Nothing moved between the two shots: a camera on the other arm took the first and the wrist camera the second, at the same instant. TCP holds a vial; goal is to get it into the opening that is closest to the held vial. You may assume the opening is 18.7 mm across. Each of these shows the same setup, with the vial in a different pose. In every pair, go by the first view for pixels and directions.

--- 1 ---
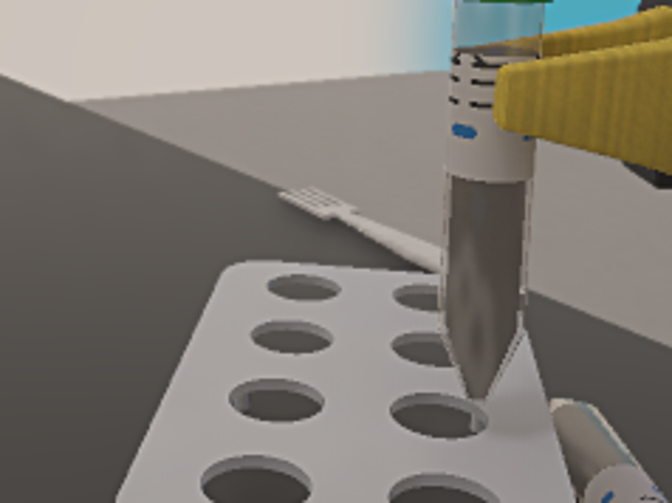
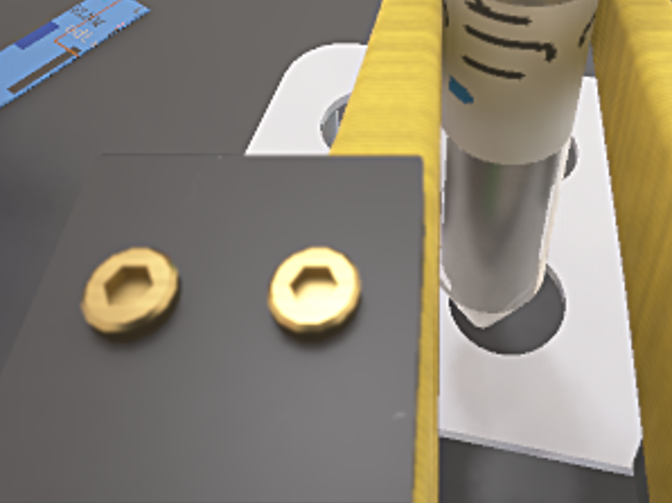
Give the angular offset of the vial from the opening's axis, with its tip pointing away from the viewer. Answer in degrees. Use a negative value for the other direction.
-1
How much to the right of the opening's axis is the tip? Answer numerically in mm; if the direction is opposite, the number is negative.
6.7
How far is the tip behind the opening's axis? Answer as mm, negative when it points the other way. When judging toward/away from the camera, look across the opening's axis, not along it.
-2.6
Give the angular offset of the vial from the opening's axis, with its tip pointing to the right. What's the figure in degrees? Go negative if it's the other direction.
1

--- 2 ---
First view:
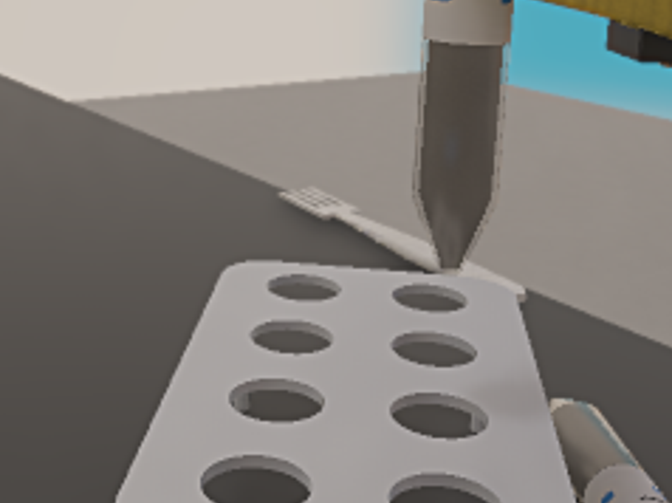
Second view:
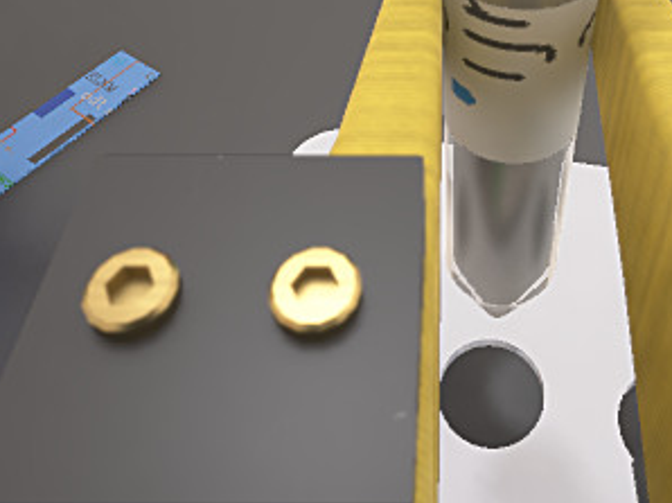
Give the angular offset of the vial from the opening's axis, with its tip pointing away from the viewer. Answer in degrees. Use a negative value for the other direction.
0
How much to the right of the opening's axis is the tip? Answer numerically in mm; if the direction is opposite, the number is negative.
0.0
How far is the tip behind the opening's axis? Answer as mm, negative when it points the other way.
0.0
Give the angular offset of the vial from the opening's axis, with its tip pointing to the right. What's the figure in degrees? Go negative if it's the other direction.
0

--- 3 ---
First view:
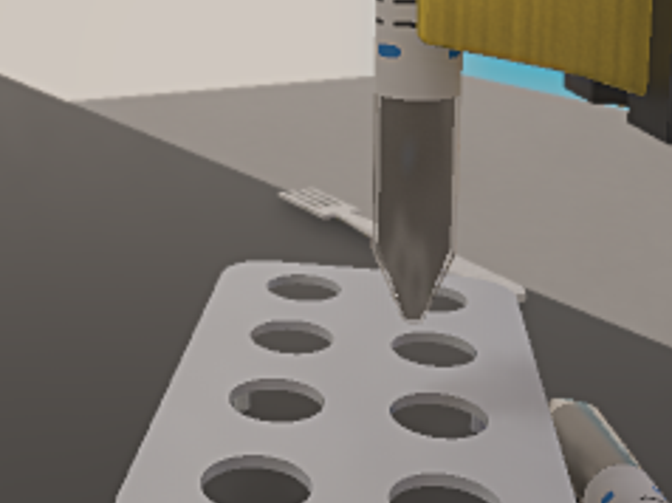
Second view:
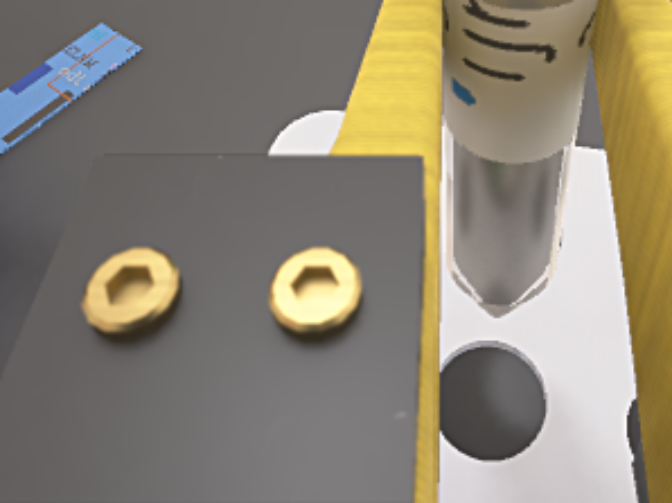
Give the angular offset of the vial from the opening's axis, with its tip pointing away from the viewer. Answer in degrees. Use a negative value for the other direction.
1
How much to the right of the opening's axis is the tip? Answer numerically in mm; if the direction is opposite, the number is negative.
-6.2
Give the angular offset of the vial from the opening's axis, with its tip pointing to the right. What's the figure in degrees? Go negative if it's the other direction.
2

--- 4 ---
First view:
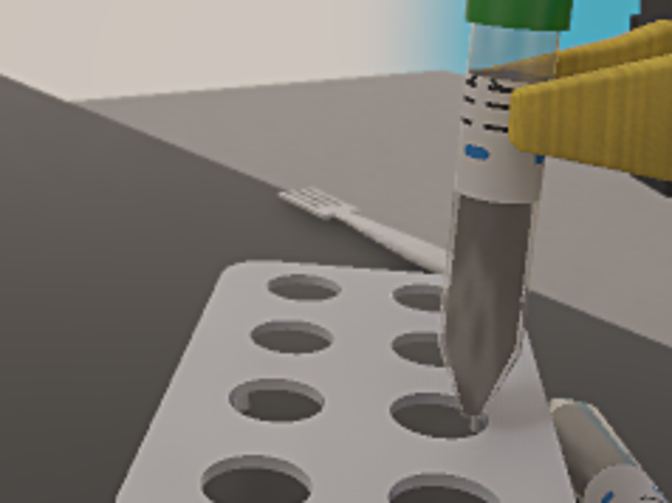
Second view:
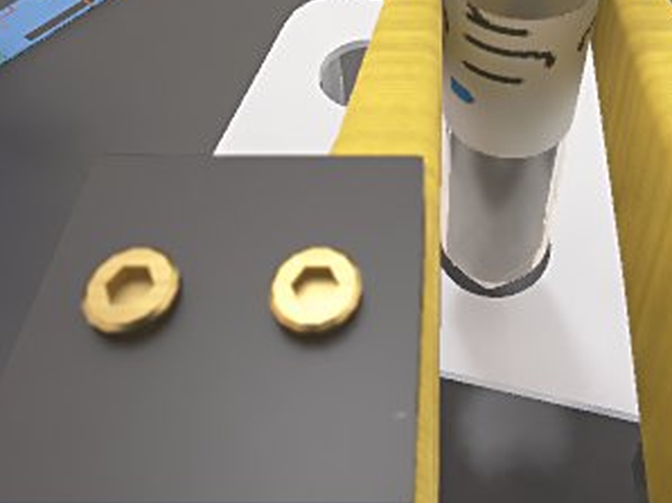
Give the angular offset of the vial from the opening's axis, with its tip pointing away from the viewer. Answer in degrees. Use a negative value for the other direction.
-2
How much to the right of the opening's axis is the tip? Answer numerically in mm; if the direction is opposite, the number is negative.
6.0
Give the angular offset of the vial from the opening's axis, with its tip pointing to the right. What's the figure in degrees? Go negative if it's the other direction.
-2
